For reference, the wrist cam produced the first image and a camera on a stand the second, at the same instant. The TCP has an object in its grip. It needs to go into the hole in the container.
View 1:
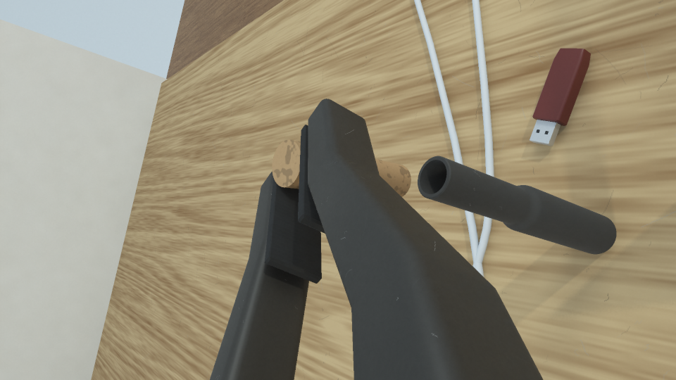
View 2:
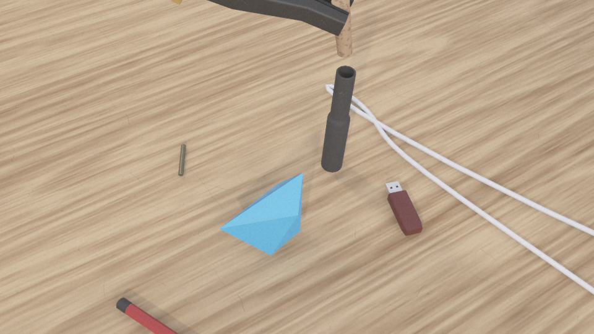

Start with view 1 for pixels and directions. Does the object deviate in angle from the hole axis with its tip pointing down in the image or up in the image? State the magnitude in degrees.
Up, 6°
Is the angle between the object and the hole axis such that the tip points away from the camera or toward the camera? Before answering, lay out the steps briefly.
If it were straight, the object would be seen about 49° from end-on
It's seen about 41° from end-on
Its back end leans 49 - 41 = 8° toward the camera, so its tip points away from the camera
Final answer: Away
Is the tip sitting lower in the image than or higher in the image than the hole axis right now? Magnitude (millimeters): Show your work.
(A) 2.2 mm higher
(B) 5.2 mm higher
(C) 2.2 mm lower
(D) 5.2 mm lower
Tip at (397, 181), hole at (432, 177)
Gap along the axis ≈ 15.4 mm
Pushed straight in, it lands at (430, 192)
Its miss has a component of 15.1 px down in the image
Scale that way ≈ 2.92 px/mm
Offset = 15.1 / 2.92 = 5.2 mm
Final answer: D
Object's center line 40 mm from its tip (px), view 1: (301, 165)
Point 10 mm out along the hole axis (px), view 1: (412, 169)
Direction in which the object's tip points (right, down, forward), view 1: [0.73, 0.09, 0.68]
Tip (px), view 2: (344, 52)
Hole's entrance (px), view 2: (346, 72)
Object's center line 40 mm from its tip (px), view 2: (341, 7)
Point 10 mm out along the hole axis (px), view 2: (347, 62)
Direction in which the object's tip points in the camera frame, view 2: [0.13, 0.65, 0.75]
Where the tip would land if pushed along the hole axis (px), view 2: (342, 67)
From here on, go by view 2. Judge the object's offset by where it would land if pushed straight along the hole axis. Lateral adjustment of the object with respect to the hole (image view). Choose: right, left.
Right
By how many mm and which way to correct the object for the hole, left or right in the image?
3.3 mm right
